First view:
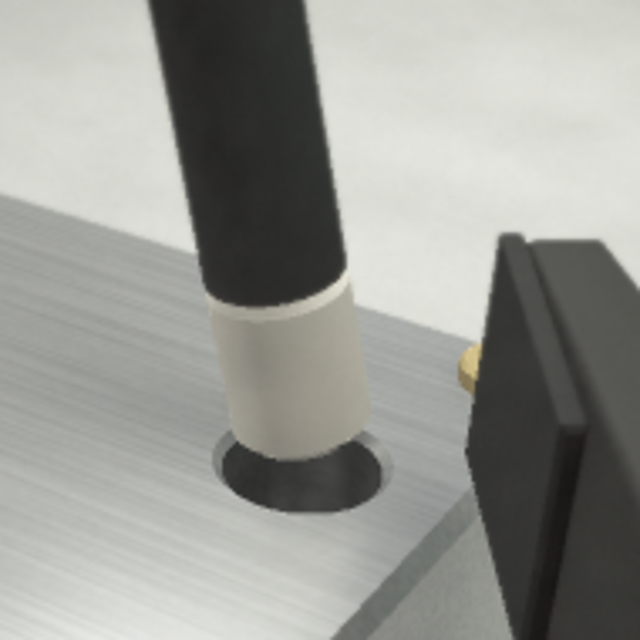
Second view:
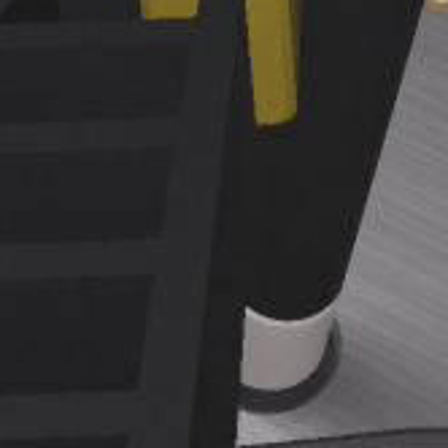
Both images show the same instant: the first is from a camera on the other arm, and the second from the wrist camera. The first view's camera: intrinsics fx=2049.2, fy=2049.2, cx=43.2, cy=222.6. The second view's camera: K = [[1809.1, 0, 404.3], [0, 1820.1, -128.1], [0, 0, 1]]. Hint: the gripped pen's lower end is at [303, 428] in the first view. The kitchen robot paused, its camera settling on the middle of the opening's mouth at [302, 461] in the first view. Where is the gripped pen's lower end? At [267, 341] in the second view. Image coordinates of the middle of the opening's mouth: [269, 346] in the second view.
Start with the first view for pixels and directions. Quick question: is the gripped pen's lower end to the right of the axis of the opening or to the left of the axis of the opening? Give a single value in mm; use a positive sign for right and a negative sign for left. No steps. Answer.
0.0
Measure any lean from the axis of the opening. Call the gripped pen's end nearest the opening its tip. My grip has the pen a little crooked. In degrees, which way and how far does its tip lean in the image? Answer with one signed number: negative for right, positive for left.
-11°
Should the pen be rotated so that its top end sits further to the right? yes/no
yes
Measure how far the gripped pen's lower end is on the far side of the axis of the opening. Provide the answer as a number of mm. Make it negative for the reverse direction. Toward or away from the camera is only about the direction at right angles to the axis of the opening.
0.8
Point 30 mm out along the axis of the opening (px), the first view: [322, 64]
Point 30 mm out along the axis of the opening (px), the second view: [238, 150]
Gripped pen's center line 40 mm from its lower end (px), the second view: [333, 64]
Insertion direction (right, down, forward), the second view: [0.02, 0.67, 0.74]
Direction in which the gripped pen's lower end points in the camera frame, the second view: [-0.17, 0.66, 0.73]
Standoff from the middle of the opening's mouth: 2.3 mm
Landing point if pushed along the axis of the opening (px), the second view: [269, 354]
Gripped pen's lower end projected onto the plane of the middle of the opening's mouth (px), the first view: [301, 455]
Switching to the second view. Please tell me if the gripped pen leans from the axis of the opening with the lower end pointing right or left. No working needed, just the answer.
Left
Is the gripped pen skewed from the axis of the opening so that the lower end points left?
Yes
